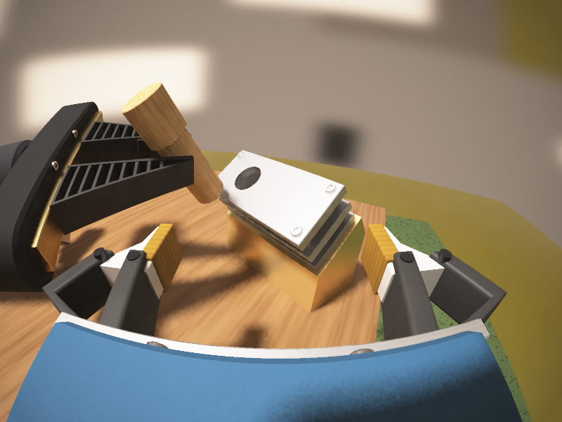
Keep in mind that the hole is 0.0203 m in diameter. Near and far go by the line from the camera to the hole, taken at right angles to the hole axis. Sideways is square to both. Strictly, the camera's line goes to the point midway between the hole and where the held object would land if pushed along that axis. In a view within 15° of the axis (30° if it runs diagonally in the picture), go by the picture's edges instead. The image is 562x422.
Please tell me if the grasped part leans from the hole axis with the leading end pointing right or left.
left
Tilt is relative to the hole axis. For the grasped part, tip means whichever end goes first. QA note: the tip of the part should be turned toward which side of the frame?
Right
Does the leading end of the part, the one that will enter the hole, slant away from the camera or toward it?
away
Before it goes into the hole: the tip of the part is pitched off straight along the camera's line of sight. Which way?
Away from the lens
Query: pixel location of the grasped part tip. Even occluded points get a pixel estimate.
(211, 193)
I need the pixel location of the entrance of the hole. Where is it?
(247, 177)
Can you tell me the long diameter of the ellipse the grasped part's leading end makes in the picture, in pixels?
24 px
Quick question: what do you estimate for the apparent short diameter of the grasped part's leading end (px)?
16 px
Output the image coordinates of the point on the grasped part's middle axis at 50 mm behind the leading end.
(169, 137)
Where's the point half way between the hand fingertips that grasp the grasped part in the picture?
(192, 157)
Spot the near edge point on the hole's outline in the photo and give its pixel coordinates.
(254, 184)
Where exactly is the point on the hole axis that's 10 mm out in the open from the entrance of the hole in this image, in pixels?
(239, 167)
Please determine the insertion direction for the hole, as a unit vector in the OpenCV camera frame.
[0.40, 0.56, 0.73]
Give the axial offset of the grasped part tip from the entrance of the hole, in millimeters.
7.3 mm
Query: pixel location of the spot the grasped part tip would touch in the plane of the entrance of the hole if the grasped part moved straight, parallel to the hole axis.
(217, 199)
